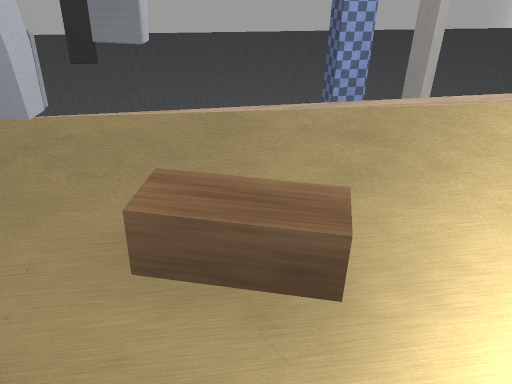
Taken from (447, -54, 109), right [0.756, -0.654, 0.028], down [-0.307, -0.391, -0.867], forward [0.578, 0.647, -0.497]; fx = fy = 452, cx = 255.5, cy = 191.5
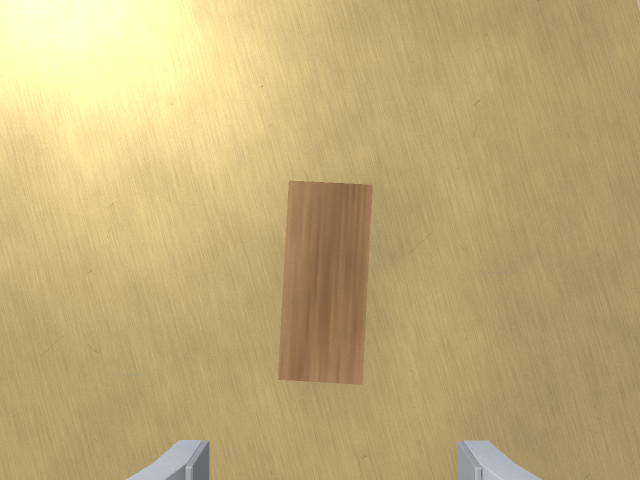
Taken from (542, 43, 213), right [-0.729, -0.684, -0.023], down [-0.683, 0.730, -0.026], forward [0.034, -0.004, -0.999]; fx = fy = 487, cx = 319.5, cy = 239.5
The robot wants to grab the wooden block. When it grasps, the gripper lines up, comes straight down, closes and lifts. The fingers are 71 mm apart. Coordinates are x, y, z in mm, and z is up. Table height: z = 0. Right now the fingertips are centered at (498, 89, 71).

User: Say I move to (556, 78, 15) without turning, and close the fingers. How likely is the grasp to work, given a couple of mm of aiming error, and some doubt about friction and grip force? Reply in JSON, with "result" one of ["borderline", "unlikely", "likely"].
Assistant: {"result": "unlikely"}

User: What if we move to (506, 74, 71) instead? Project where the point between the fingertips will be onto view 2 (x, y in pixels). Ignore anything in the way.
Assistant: (346, 415)

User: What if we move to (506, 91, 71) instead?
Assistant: (307, 460)

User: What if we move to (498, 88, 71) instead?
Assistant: (333, 472)
